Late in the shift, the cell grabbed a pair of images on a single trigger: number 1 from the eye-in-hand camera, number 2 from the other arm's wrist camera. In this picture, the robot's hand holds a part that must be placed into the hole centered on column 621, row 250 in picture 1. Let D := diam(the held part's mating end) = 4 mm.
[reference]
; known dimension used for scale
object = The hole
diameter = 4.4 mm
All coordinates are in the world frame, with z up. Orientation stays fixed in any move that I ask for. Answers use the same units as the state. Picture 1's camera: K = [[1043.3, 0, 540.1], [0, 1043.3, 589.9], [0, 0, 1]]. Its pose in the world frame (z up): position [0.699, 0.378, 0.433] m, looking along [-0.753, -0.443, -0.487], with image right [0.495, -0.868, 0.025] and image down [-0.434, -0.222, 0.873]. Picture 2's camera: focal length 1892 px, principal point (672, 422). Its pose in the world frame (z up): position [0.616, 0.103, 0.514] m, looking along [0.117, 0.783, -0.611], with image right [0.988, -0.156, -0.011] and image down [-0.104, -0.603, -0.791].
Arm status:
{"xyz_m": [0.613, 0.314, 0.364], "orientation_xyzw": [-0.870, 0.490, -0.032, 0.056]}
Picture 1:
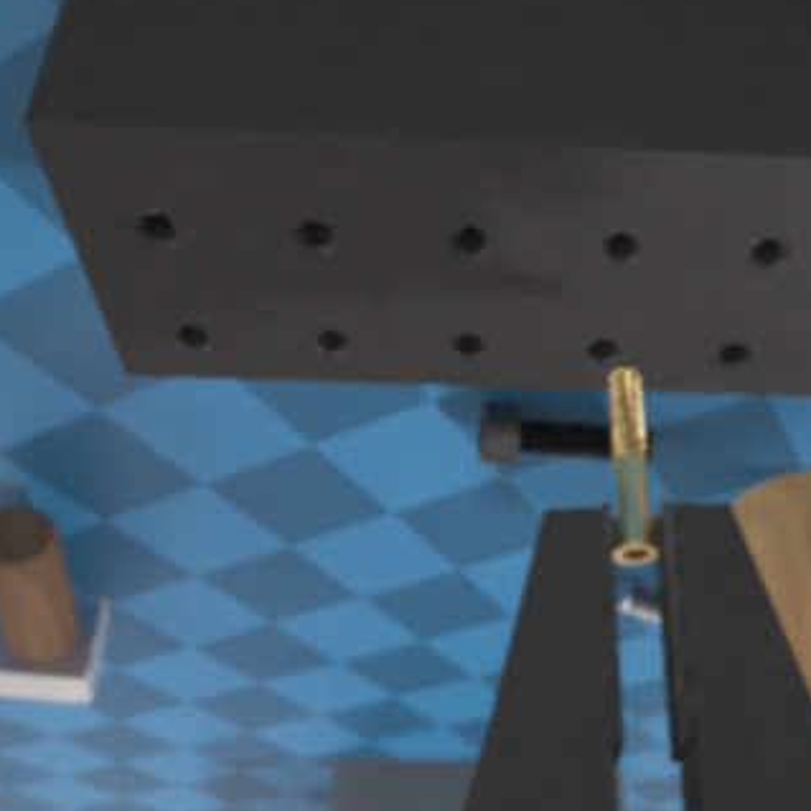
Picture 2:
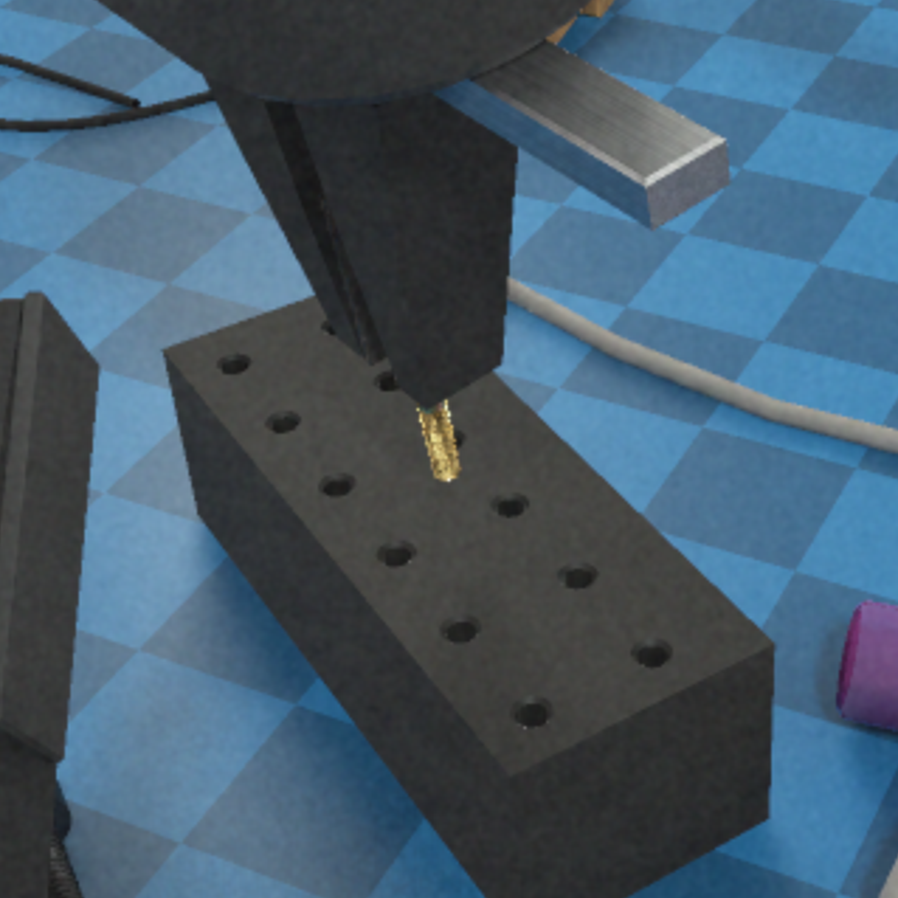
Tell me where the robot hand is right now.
[0.613, 0.314, 0.364]
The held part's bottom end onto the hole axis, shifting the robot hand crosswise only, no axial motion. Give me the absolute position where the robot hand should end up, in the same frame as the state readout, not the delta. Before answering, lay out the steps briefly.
Now at [0.613, 0.314, 0.364]
Move by [0.009, 0.005, 0.000]
x: 0.613 + 0.009 = 0.622
y: 0.314 + 0.005 = 0.319
z: 0.364 + 0.000 = 0.364
=> [0.622, 0.319, 0.364]
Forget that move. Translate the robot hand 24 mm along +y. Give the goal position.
[0.613, 0.338, 0.364]
